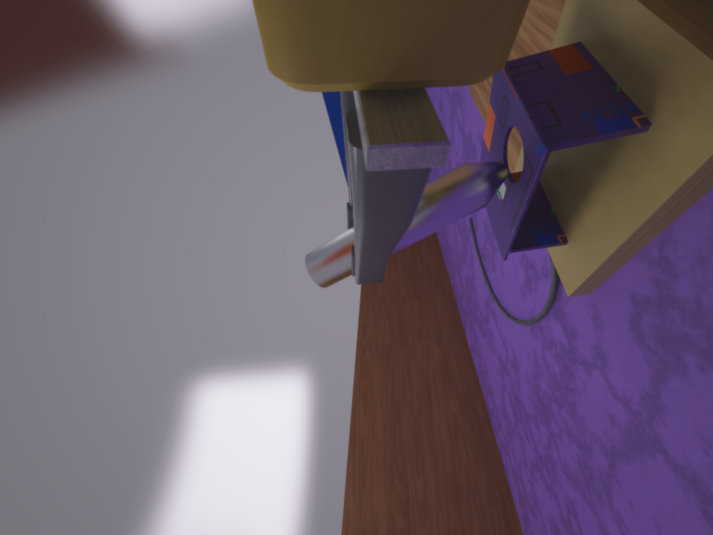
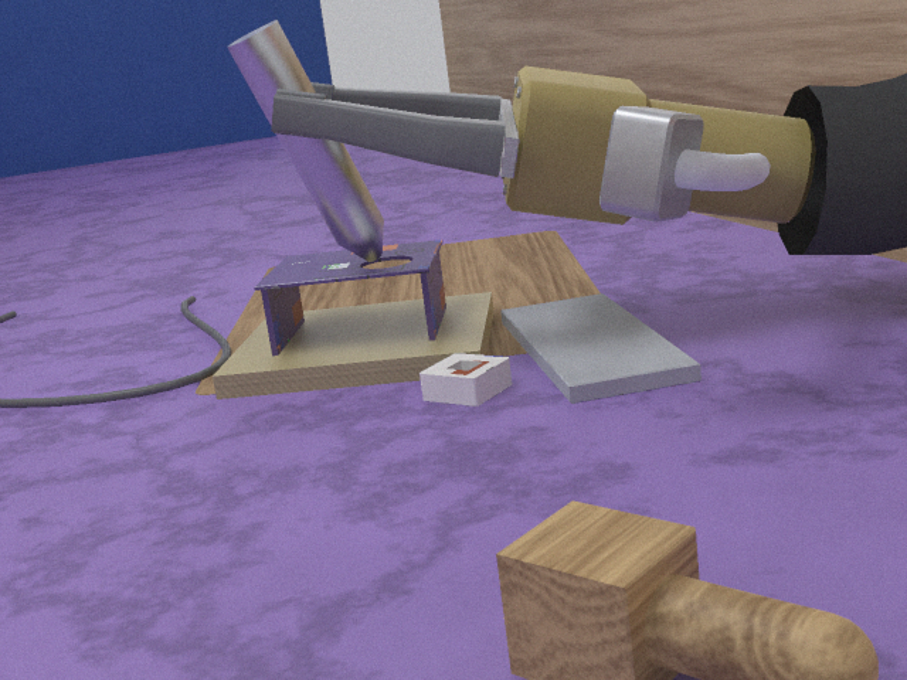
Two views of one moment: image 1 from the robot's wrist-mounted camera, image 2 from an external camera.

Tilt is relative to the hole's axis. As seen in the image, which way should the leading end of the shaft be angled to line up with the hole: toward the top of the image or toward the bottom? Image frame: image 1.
bottom
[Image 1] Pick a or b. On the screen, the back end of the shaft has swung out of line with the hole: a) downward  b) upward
a
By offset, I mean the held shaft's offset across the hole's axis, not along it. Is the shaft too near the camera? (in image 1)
No
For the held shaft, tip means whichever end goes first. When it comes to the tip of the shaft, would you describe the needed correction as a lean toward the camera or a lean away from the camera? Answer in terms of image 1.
Away
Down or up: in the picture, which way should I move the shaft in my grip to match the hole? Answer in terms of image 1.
up
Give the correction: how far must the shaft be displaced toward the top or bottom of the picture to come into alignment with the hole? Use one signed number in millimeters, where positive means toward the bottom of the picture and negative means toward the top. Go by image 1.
-5.0 mm
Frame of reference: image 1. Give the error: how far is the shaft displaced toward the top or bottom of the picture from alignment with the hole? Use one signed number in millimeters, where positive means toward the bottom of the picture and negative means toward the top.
+5.0 mm
